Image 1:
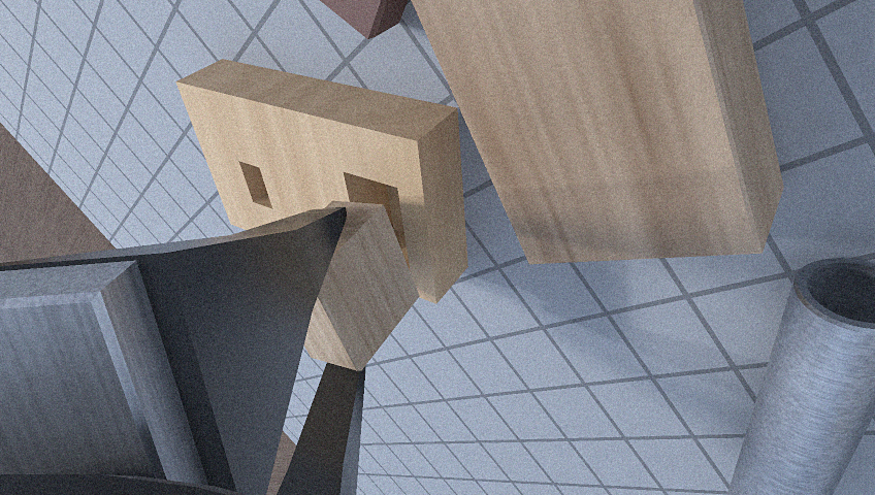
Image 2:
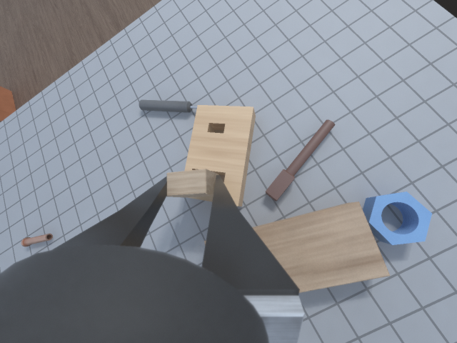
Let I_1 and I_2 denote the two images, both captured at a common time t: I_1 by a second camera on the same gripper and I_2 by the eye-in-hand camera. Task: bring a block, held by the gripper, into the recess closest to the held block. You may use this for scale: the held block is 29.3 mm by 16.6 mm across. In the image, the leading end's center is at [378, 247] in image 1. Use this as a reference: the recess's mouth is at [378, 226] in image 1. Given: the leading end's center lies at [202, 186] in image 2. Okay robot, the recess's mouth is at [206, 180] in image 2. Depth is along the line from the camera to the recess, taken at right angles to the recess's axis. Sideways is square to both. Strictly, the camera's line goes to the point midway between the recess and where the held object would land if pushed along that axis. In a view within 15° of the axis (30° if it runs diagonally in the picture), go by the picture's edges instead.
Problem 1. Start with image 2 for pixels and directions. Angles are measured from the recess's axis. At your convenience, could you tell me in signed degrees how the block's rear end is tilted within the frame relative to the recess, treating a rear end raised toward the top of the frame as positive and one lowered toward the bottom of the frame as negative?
-3°
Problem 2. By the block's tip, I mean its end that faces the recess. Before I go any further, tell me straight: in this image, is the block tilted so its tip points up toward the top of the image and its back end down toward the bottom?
Yes
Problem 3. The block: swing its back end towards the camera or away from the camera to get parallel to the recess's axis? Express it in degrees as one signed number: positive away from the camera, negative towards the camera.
-1
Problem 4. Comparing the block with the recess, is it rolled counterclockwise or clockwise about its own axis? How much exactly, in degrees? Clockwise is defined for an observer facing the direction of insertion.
counterclockwise, 12°
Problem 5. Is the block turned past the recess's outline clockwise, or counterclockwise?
counterclockwise
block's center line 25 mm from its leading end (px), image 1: [319, 312]
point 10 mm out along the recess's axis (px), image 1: [355, 247]
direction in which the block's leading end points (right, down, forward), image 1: [0.49, -0.61, 0.62]
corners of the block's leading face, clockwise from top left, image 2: [186, 178], [218, 175], [219, 194], [186, 196]
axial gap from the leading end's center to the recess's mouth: 7.4 mm
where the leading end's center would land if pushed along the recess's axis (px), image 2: [205, 187]
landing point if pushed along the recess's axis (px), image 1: [395, 232]
